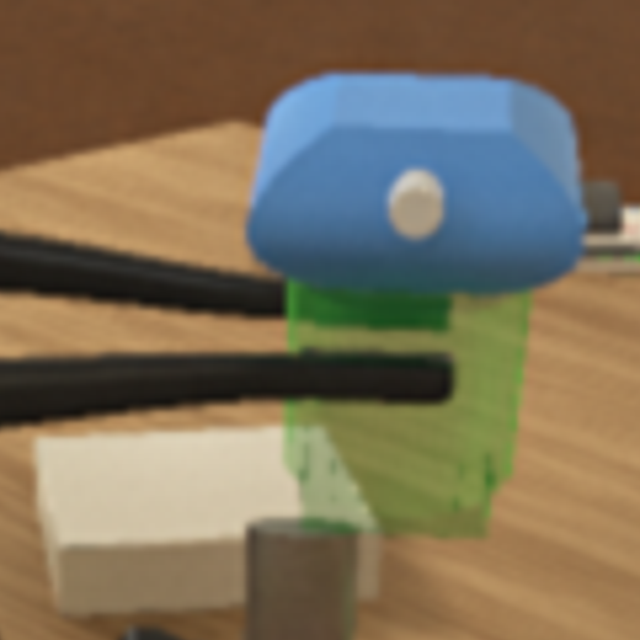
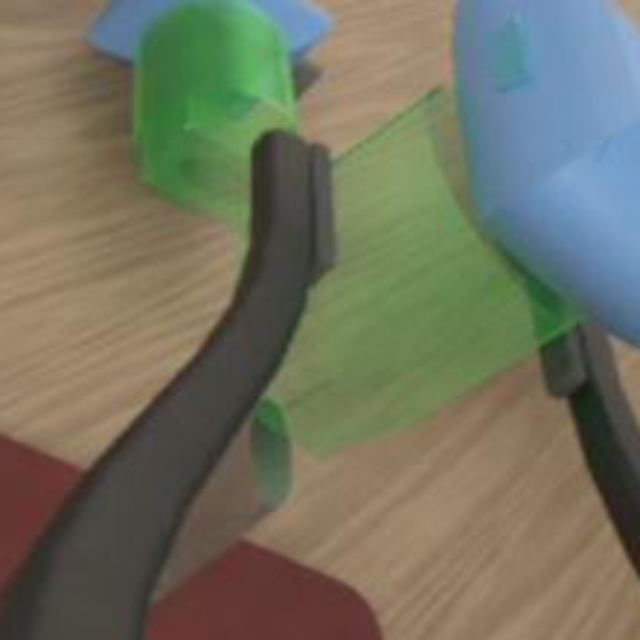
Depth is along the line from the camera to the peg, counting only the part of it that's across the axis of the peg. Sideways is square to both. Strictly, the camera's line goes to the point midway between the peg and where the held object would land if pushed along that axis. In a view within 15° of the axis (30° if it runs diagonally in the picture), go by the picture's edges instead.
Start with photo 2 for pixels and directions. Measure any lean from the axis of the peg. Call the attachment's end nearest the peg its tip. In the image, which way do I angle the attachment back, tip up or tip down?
Tip down
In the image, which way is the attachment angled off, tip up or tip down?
Tip up
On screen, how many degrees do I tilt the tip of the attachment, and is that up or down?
7°, down
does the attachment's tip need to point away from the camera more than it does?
yes
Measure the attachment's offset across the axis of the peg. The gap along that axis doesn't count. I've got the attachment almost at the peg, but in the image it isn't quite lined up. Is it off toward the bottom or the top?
top
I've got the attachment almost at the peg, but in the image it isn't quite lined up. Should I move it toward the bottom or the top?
bottom
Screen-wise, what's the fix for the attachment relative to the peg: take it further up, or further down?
Take it further down on the screen.
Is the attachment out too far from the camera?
Yes
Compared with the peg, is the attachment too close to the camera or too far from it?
Too far
